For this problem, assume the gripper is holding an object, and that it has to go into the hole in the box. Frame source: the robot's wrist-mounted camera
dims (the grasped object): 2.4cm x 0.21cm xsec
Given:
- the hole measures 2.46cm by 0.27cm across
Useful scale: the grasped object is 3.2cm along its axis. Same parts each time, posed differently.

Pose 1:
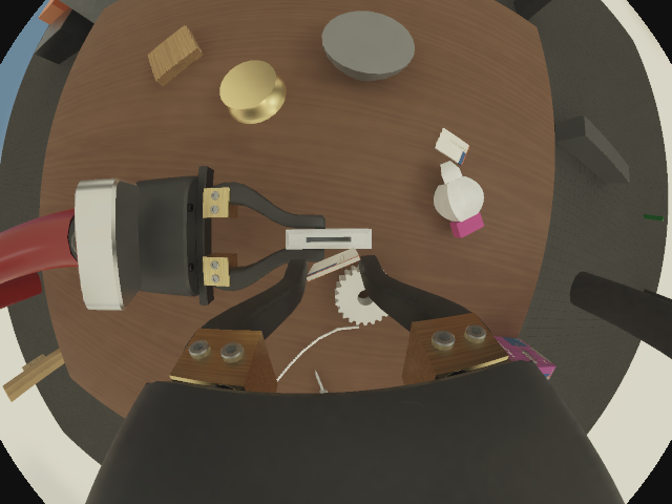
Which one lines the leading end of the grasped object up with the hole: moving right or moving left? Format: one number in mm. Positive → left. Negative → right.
+3
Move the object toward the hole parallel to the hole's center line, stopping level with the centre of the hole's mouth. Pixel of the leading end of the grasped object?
(334,257)

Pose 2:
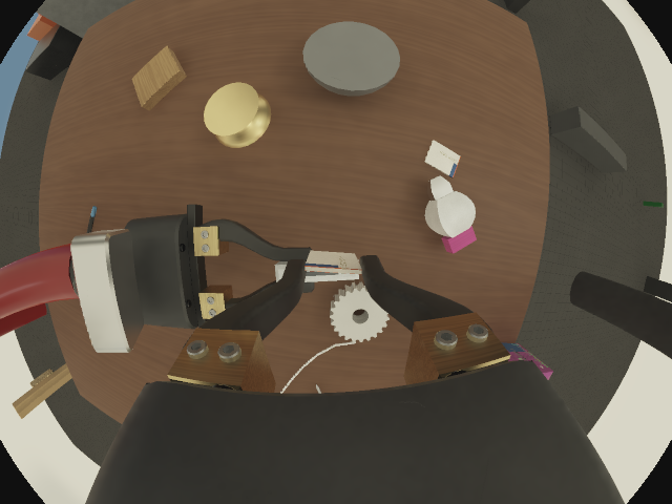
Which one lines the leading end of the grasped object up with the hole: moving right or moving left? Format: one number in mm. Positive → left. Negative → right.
+9
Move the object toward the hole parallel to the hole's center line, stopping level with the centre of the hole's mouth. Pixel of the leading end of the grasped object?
(332,253)

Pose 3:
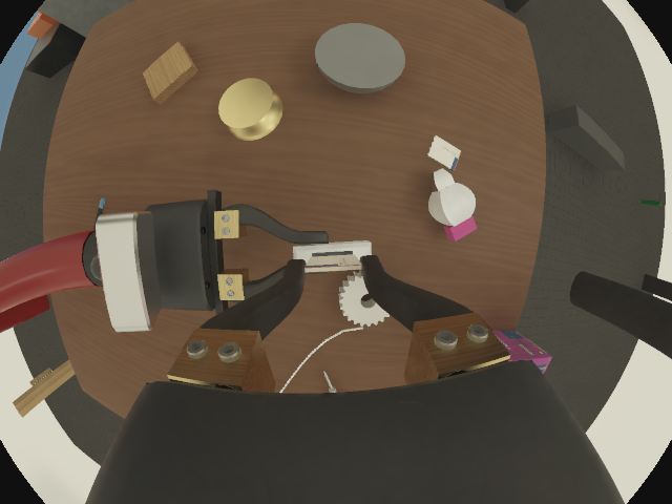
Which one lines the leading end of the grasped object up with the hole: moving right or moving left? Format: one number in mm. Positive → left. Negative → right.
0
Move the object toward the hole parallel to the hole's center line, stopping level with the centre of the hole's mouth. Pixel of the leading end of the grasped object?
(332,254)

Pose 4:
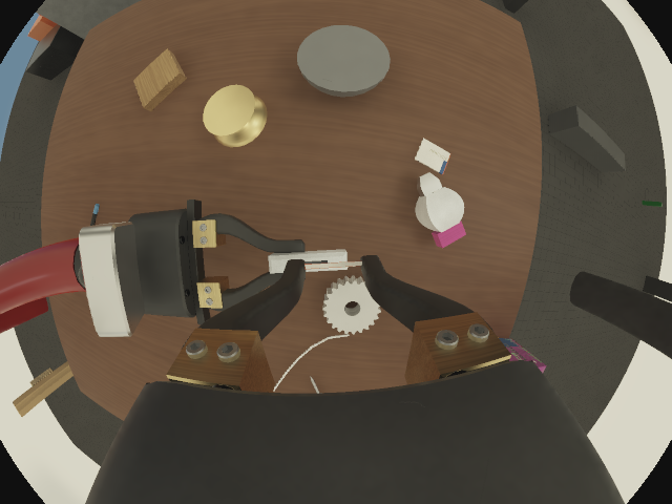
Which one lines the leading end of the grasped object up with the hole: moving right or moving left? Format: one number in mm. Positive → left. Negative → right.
+14
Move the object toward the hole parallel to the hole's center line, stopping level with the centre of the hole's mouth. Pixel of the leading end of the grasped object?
(329,262)

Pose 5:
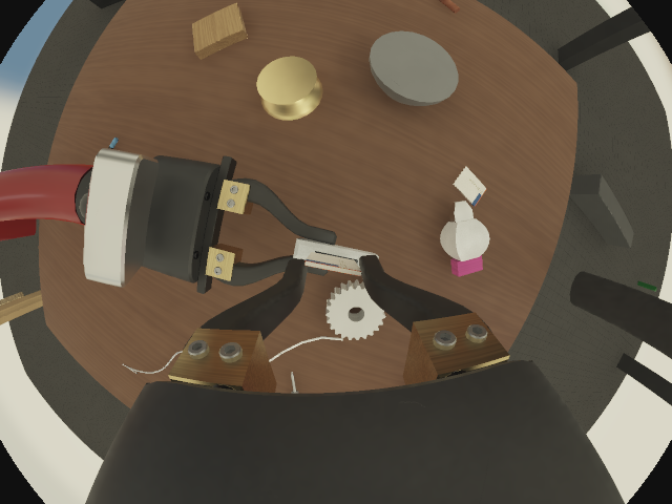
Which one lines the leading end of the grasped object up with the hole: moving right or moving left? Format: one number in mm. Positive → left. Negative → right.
-2
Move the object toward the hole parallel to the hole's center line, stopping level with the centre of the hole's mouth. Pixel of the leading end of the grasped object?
(332,257)
